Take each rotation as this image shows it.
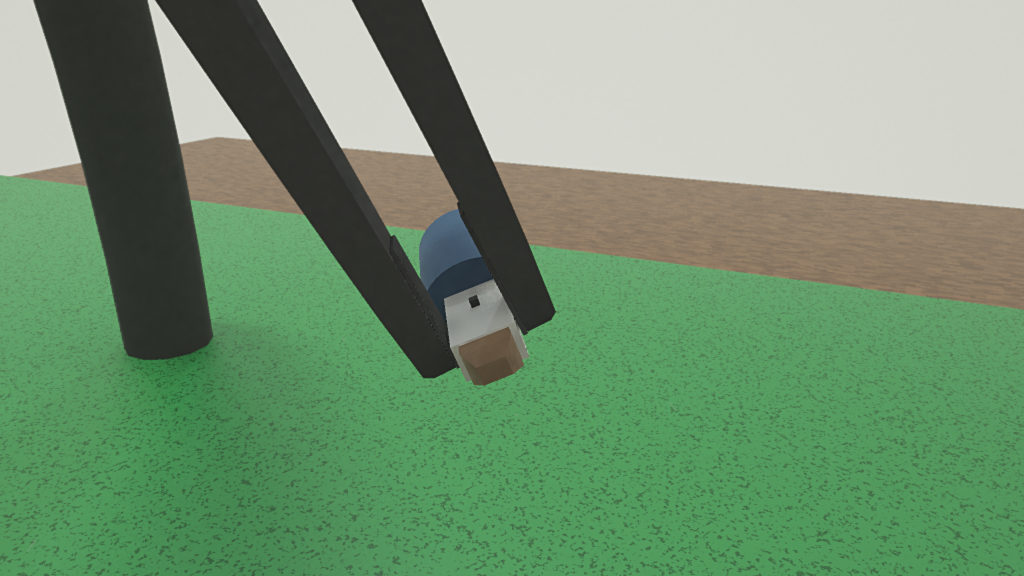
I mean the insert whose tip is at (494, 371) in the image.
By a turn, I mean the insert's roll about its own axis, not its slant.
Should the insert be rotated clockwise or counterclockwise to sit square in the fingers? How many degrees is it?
5° counterclockwise
